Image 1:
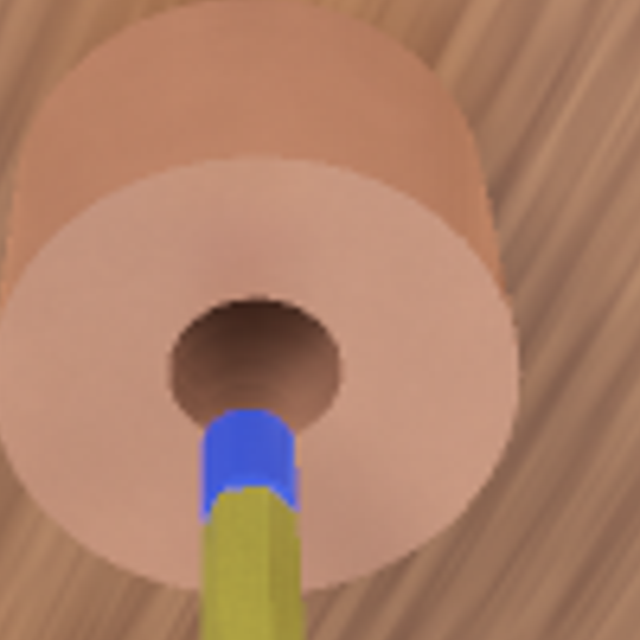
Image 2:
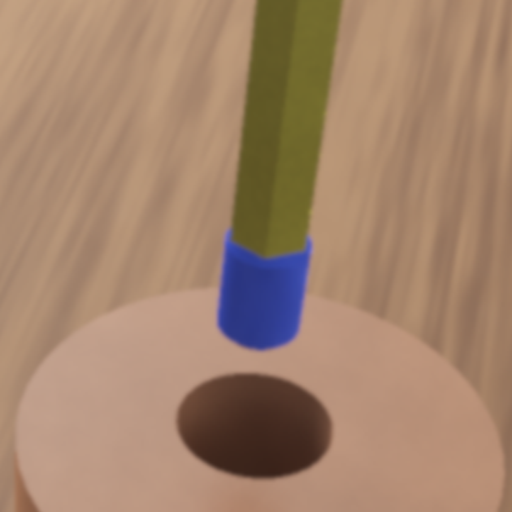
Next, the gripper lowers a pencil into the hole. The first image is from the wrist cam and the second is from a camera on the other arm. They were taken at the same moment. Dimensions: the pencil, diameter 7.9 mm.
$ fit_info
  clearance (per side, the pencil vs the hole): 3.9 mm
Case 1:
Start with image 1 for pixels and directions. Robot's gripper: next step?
It's lined up and straight, so slide it straight in.
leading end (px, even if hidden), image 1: (248, 440)
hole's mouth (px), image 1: (255, 372)
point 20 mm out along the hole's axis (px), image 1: (259, 506)
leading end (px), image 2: (257, 330)
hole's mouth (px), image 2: (254, 424)
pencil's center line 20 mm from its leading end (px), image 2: (280, 152)
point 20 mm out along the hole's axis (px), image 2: (276, 262)
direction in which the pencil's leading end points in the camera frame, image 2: [-0.05, 0.70, 0.71]
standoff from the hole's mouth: 11.5 mm
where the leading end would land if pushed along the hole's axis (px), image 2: (245, 420)
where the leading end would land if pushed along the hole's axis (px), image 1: (246, 365)

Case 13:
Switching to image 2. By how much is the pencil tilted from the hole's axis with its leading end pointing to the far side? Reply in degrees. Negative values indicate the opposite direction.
0
